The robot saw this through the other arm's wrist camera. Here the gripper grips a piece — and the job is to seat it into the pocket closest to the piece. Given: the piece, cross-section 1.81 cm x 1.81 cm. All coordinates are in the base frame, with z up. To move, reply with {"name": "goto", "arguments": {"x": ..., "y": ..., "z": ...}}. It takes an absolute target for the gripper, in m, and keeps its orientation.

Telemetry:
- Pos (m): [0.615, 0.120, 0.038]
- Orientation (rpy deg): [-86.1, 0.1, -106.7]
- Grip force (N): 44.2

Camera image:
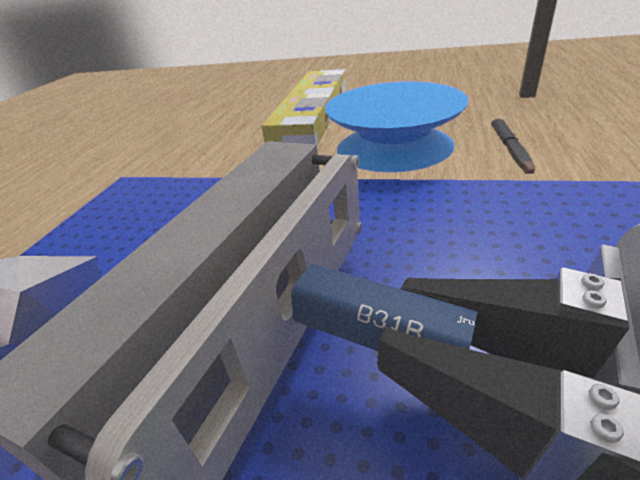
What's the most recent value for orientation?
[-86.1, 0.1, -106.7]
